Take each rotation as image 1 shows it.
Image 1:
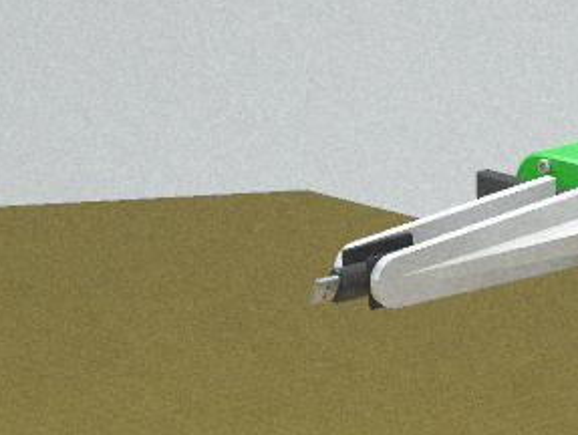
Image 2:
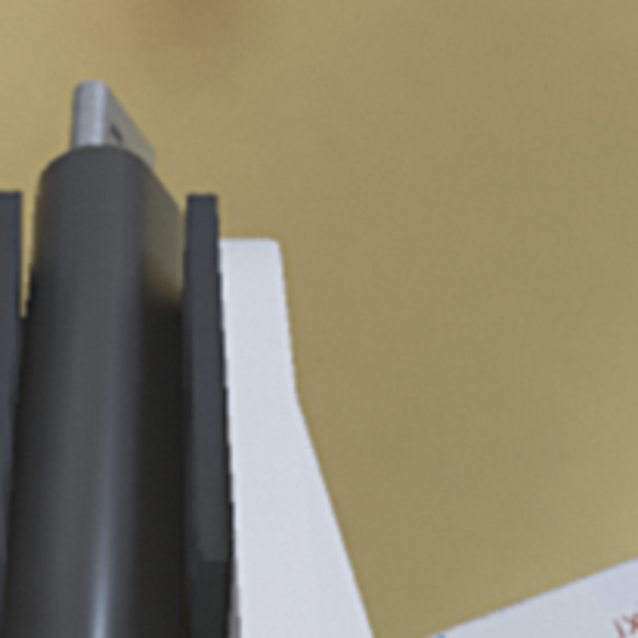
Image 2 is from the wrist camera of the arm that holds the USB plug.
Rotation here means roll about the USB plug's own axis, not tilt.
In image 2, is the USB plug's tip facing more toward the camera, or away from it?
Away
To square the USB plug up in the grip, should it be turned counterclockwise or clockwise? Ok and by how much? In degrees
31° counterclockwise
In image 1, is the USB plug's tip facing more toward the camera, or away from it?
Toward
